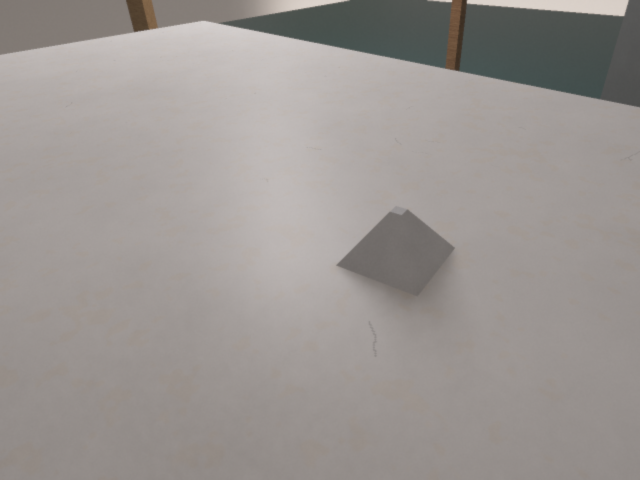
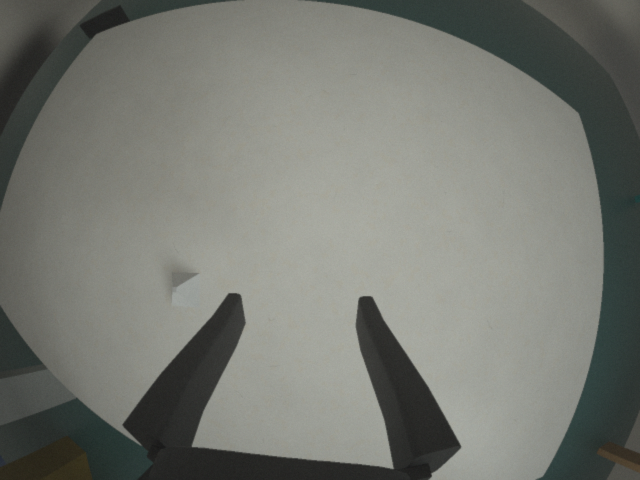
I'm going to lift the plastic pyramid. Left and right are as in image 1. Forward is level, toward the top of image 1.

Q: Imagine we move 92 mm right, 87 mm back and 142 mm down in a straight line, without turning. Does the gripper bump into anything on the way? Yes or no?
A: Yes
